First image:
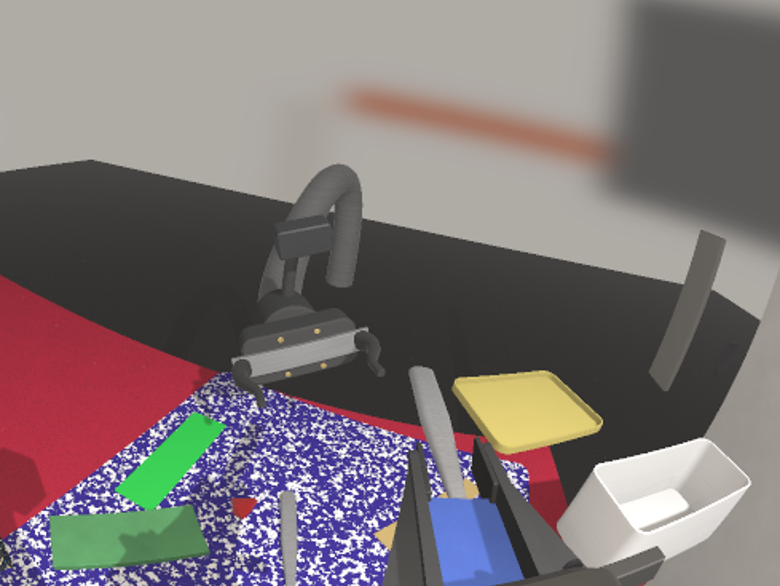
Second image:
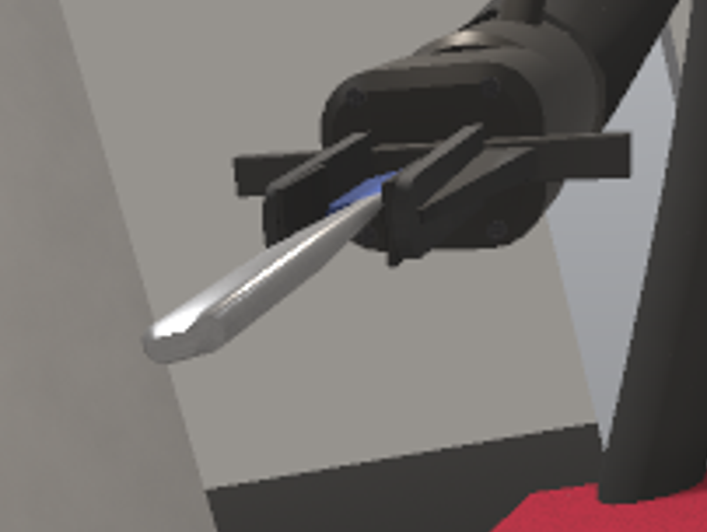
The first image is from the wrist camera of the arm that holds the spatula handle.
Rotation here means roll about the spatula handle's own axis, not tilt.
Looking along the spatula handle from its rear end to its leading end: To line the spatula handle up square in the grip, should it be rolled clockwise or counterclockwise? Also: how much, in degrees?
13° counterclockwise
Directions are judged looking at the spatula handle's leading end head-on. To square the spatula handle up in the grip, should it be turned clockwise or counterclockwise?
Clockwise
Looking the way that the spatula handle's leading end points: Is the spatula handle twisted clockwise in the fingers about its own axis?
Yes
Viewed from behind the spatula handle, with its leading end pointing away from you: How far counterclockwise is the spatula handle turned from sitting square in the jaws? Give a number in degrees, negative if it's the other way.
-13
